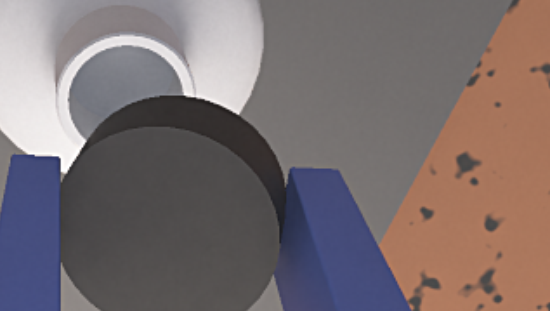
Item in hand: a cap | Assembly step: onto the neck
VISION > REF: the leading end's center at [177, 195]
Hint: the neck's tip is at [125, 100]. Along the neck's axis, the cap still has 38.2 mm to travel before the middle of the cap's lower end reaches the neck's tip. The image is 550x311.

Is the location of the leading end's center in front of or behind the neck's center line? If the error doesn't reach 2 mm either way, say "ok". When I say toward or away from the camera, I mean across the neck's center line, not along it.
ok

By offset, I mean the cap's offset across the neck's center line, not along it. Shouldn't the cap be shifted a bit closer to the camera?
Yes

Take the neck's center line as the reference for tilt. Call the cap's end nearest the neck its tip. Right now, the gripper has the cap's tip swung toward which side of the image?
Right

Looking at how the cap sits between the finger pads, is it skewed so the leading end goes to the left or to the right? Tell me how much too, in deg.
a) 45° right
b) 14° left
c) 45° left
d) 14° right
d

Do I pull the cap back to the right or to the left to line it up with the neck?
left

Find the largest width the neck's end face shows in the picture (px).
136 px

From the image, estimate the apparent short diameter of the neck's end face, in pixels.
127 px

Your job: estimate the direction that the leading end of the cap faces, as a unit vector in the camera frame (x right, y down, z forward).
[0.30, -0.34, 0.89]

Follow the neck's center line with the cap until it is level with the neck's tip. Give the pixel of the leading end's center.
[154, 103]

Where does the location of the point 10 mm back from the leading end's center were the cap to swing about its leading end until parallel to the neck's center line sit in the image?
[186, 226]
